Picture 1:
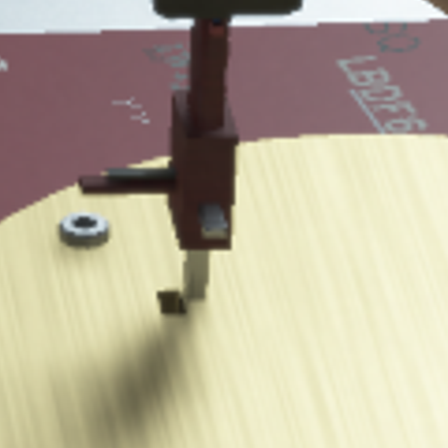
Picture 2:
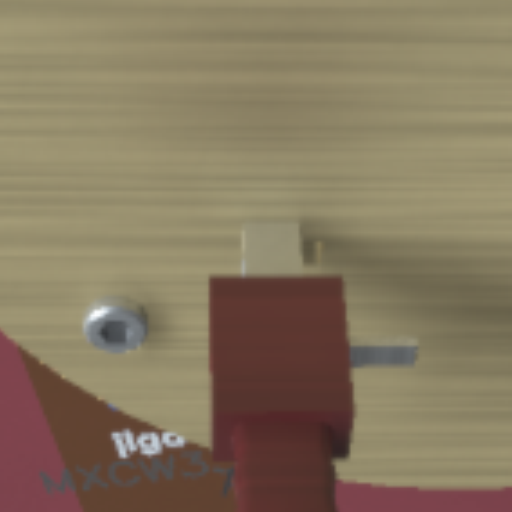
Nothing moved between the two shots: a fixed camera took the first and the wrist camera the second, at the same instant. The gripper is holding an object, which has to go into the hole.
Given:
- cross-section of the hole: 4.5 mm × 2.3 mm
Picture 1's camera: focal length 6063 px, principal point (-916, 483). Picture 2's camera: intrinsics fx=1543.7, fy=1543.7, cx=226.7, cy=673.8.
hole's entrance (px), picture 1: (171, 302)
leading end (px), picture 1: (194, 290)
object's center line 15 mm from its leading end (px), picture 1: (203, 147)
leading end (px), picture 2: (270, 231)
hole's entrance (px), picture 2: (289, 253)
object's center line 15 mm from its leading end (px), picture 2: (279, 394)
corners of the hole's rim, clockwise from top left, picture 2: (258, 241), (322, 241), (320, 265), (257, 265)
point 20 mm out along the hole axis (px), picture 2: (303, 474)
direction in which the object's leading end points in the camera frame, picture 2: [-0.02, -0.85, 0.53]
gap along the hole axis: 0.4 mm
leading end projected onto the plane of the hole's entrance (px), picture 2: (270, 227)
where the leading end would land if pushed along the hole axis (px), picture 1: (194, 293)
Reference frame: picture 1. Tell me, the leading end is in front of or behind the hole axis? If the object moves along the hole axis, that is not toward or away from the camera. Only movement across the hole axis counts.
behind
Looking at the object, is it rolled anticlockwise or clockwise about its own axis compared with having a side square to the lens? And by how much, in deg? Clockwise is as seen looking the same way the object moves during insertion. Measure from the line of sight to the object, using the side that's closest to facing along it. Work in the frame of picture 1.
Can't tell exactly from this view: probably between 16° clockwise and 23° anticlockwise. I'd look again from closer, or from another side.
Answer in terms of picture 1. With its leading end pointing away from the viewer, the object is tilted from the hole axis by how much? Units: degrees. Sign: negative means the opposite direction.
0
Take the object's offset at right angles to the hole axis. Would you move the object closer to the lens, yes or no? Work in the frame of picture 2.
No
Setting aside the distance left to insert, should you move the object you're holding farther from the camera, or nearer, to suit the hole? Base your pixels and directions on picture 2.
Farther
